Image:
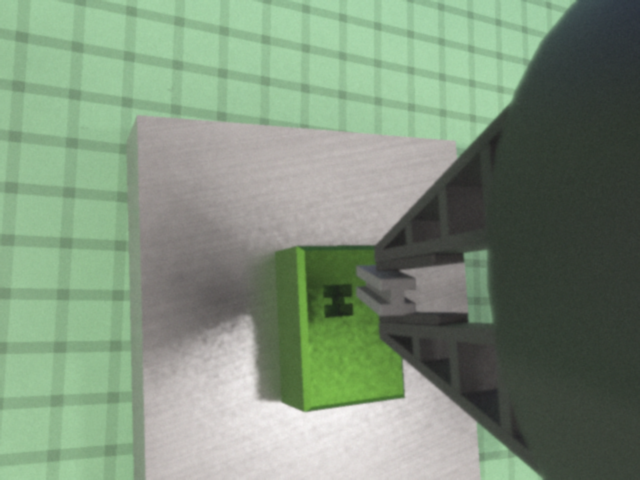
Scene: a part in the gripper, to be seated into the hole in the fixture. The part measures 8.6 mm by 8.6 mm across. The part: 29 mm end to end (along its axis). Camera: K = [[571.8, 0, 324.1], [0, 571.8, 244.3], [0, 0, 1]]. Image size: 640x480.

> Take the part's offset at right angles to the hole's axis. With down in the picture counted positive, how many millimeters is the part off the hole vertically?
-5.3 mm
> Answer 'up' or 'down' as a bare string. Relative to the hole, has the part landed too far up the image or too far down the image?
up
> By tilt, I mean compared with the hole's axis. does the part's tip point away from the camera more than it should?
yes
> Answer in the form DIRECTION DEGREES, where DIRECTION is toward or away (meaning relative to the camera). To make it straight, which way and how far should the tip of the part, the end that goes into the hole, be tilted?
toward 17
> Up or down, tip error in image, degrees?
Up 9°
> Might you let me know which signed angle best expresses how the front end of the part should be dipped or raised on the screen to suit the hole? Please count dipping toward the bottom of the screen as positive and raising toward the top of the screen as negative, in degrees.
+9°
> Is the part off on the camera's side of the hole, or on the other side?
the other side
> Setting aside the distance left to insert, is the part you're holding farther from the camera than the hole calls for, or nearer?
Farther
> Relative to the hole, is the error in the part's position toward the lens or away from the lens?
Away from the lens
